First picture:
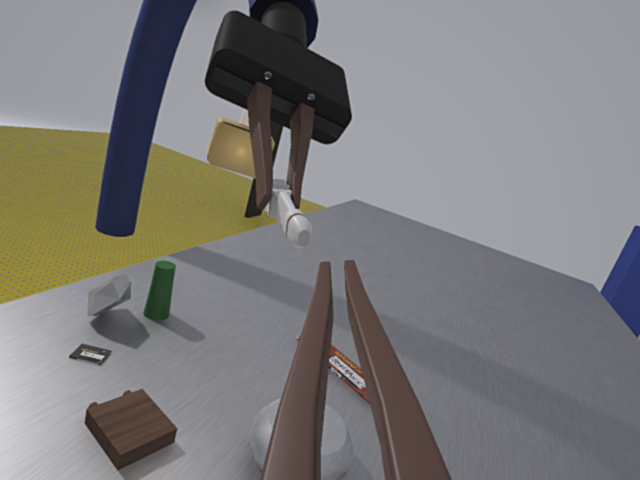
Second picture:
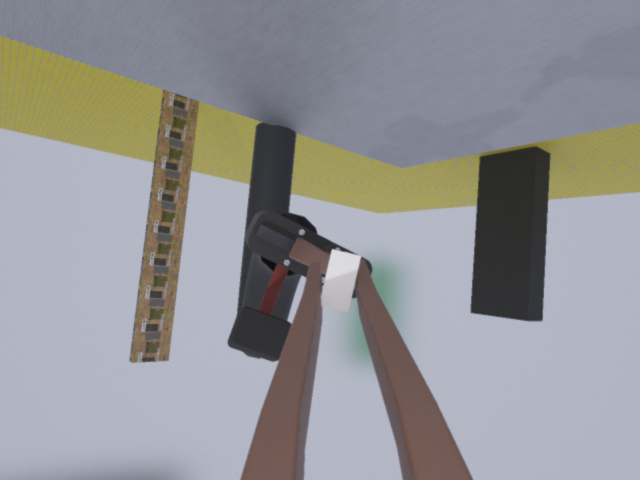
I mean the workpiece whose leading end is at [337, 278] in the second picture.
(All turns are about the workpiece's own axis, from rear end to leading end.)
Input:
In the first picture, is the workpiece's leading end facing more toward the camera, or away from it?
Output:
Toward
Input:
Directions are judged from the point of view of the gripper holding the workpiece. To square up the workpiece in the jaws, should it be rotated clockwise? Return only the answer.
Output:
No
